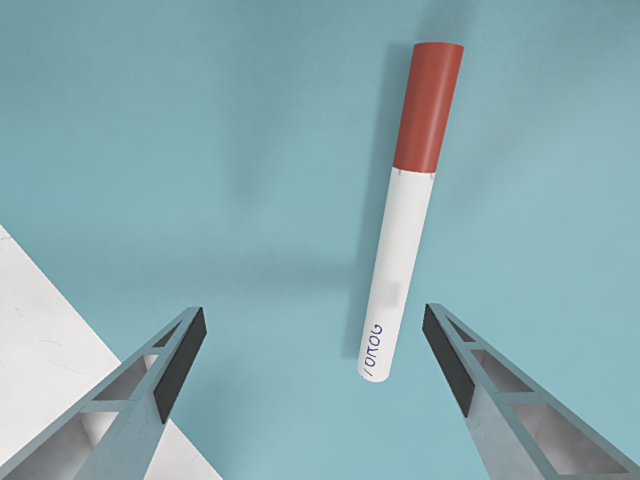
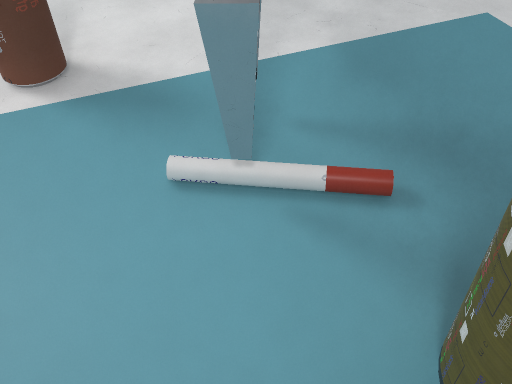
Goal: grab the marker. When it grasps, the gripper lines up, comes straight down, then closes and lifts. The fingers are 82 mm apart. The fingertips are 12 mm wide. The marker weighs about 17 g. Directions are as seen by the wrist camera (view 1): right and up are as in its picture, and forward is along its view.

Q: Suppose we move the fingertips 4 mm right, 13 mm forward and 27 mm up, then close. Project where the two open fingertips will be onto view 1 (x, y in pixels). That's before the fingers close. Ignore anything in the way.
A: [227, 246] and [423, 244]

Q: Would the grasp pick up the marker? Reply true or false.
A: true

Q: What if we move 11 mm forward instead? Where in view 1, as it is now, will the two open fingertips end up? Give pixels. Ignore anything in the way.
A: [214, 313] and [414, 310]

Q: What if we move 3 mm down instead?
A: [205, 326] and [423, 323]

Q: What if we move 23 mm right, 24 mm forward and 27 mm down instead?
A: [274, 366] and [455, 363]

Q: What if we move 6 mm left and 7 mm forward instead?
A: [196, 315] and [402, 312]

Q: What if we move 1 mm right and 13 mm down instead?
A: [208, 354] and [426, 350]

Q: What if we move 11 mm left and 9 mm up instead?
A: [175, 295] and [394, 292]
